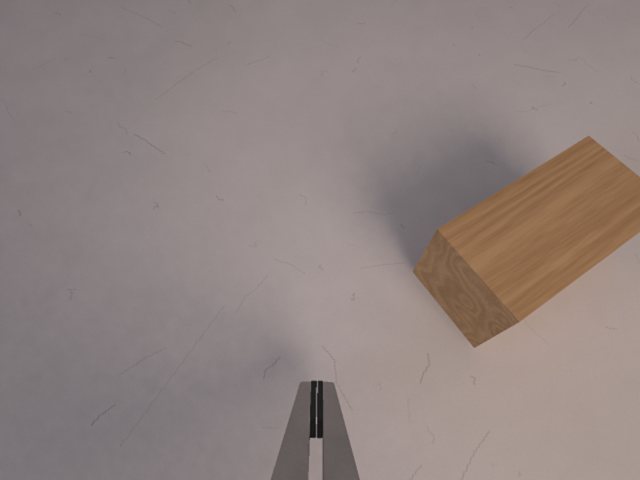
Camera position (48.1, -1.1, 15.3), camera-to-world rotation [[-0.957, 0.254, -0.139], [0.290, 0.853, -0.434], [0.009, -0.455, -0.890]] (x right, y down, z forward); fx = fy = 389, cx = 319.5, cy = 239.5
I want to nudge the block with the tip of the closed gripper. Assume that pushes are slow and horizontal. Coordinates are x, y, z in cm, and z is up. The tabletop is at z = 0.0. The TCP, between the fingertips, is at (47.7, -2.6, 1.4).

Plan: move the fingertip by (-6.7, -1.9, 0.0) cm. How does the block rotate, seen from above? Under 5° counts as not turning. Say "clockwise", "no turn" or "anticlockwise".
no turn

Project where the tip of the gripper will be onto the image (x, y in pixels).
(470, 285)

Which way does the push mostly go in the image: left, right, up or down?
right

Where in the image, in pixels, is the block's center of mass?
(531, 241)
